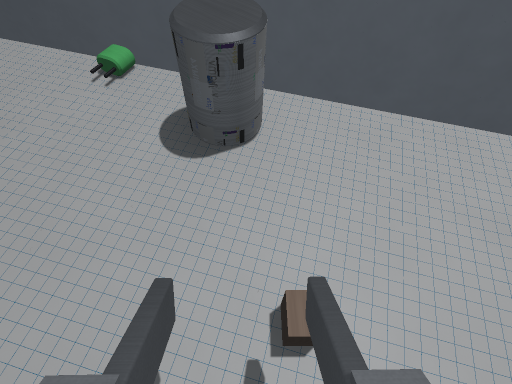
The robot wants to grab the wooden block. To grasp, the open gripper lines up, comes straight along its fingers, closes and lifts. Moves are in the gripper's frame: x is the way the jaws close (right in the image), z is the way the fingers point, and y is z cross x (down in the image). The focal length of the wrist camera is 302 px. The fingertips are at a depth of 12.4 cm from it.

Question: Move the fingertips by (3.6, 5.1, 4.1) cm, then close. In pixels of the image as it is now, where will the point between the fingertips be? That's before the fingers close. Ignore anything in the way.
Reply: (304, 330)

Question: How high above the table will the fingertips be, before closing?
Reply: 2.5 cm

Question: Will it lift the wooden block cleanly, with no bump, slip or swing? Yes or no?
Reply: Yes

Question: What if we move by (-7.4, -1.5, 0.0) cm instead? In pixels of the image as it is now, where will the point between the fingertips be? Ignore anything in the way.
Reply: (50, 266)

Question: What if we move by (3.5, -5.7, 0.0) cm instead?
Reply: (334, 160)

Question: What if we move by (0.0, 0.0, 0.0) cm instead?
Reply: (240, 298)

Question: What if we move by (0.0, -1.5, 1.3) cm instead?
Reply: (241, 251)
